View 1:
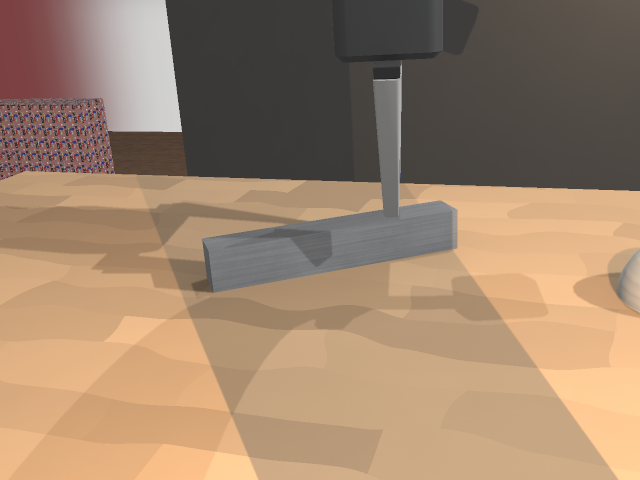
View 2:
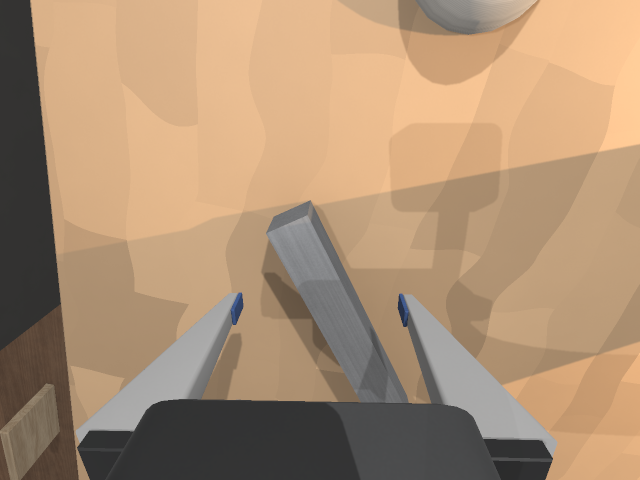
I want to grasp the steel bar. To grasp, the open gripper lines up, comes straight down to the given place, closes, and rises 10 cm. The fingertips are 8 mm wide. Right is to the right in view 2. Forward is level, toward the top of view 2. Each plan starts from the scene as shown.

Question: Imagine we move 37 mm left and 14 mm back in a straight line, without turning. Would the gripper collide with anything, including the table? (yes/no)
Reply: no

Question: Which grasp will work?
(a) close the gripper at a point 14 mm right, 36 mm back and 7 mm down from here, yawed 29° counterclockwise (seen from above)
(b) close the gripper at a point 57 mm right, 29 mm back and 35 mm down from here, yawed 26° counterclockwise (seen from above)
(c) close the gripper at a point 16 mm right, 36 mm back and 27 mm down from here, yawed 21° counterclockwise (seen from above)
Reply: (c)

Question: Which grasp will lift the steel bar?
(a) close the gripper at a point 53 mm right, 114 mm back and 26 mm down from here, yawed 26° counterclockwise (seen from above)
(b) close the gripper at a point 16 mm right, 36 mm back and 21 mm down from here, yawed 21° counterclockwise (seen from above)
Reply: (b)

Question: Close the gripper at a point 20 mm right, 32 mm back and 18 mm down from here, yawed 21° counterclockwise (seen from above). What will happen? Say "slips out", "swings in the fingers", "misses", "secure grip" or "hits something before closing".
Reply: secure grip

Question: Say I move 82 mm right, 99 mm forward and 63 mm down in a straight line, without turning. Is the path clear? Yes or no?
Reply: No

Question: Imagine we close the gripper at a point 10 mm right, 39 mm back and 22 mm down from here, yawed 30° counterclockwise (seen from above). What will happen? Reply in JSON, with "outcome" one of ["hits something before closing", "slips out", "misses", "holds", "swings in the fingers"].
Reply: {"outcome": "holds"}

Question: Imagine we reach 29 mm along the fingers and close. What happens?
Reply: It swings in the fingers, since they grip too far from its center of mass.

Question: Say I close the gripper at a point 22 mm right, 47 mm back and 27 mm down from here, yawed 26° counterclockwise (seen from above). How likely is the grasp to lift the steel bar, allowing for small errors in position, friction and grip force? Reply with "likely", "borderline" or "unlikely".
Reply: likely
